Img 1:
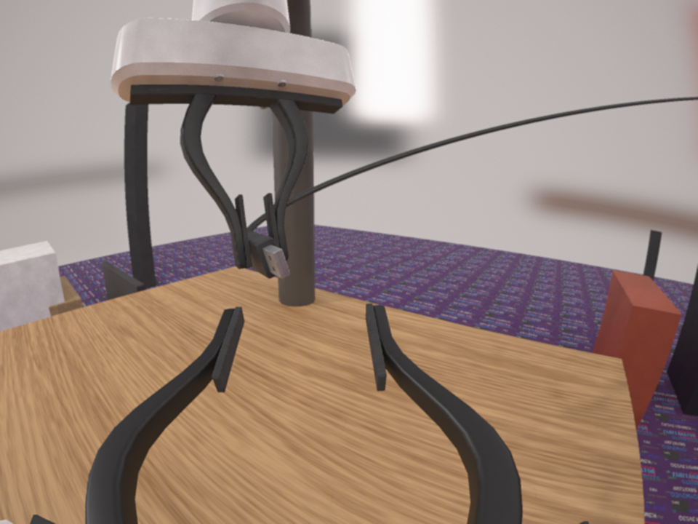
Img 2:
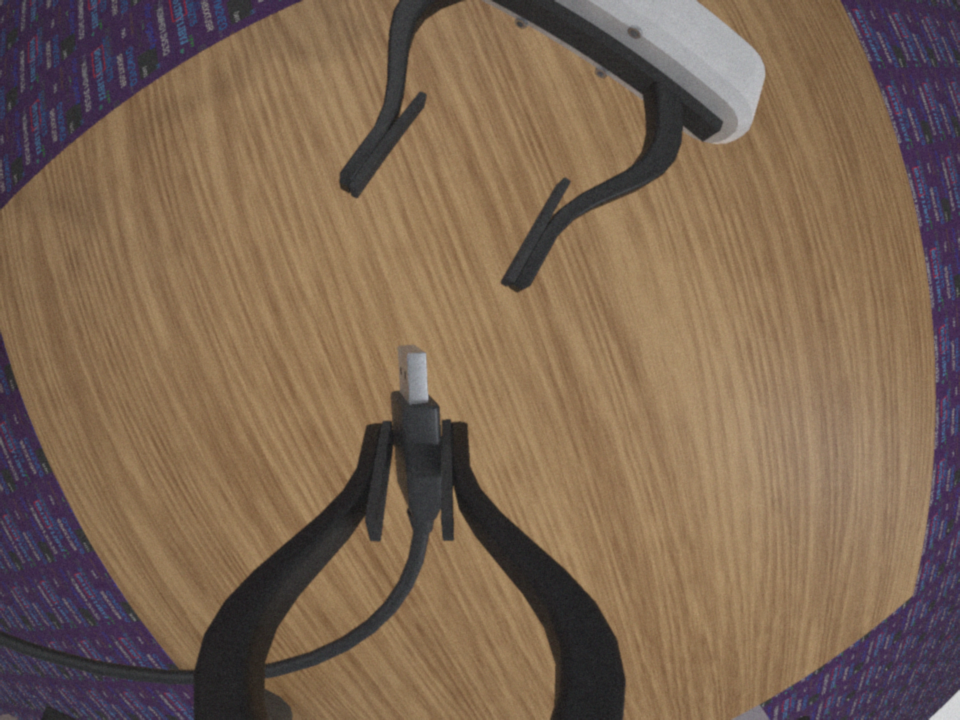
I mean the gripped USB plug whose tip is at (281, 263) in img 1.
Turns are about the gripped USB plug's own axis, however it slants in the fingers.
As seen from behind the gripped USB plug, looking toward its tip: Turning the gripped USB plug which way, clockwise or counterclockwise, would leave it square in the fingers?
Counterclockwise

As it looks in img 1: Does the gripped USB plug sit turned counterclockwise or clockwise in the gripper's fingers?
Counterclockwise

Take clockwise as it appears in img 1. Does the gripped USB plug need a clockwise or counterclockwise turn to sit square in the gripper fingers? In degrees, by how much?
Clockwise, 17.1°

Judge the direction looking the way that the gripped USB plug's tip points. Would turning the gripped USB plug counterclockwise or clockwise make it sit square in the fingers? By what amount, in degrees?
Counterclockwise, 17.1°
